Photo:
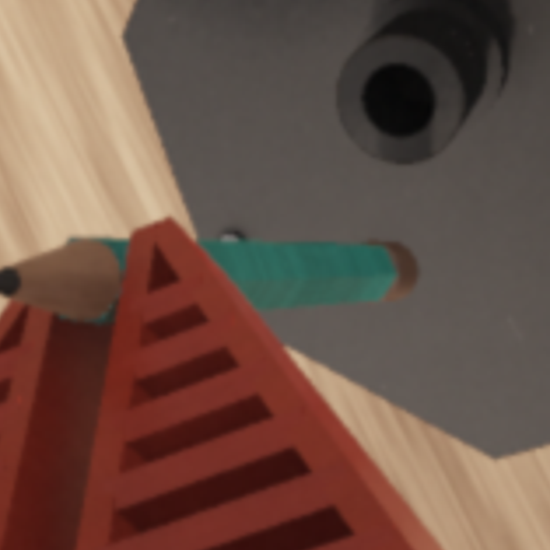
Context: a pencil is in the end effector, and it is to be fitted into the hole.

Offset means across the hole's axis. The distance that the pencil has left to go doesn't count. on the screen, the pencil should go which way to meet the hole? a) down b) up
b
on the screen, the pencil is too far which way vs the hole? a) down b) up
a
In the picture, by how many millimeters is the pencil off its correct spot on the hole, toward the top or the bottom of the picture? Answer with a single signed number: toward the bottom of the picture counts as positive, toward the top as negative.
+20 mm
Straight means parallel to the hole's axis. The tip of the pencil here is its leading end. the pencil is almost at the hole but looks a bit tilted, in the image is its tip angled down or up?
its tip is angled down.
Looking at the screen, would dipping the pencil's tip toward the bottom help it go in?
No
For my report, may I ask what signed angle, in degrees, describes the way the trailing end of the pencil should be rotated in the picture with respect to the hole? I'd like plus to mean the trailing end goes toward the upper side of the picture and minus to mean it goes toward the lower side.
-17°
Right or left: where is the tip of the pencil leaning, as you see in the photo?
right
